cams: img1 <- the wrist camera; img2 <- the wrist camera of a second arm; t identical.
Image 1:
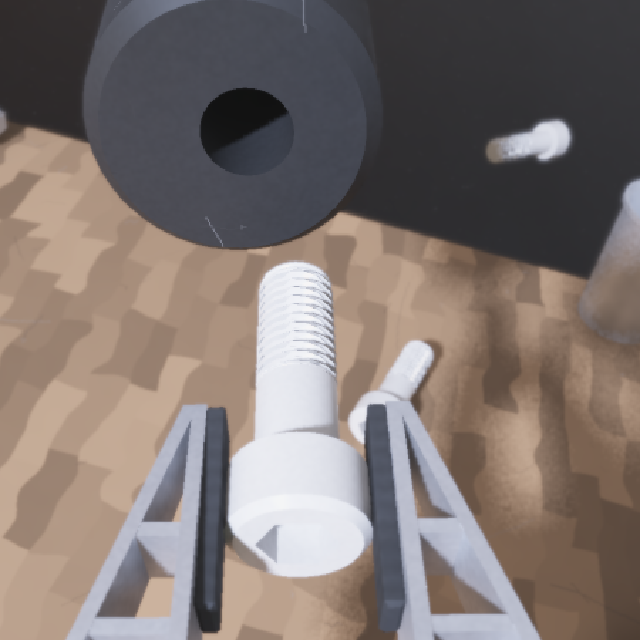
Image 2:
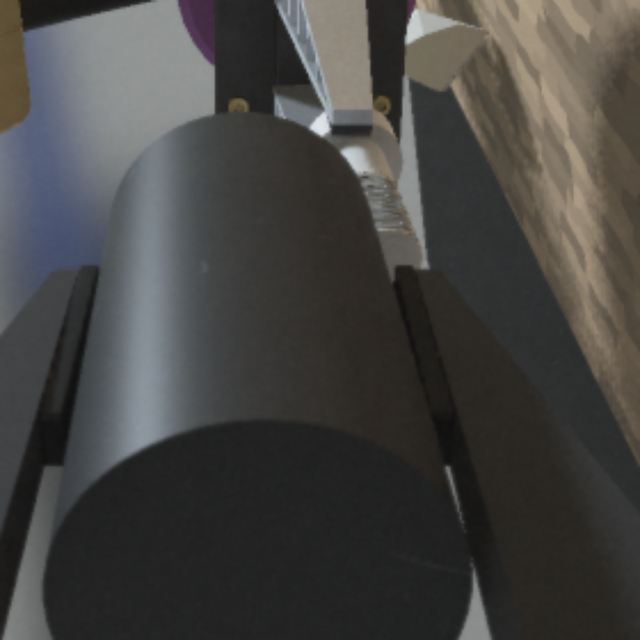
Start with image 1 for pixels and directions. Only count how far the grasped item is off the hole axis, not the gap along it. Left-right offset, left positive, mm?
-6 mm

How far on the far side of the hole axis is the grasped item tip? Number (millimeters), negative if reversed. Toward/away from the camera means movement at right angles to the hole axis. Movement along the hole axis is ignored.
21

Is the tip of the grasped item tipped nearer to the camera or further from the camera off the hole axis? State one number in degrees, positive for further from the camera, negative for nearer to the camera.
1
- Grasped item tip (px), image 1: (295, 289)
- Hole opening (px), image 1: (246, 133)
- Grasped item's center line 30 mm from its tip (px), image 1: (297, 468)
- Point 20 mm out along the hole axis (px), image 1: (241, 246)
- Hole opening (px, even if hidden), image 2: (234, 236)
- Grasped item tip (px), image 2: (388, 260)
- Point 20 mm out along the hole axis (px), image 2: (231, 172)
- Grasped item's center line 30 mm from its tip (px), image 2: (357, 167)
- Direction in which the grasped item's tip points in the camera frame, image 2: [0.05, 0.37, -0.93]
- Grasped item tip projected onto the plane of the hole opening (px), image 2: (391, 269)
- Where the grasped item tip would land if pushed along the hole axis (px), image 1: (295, 278)
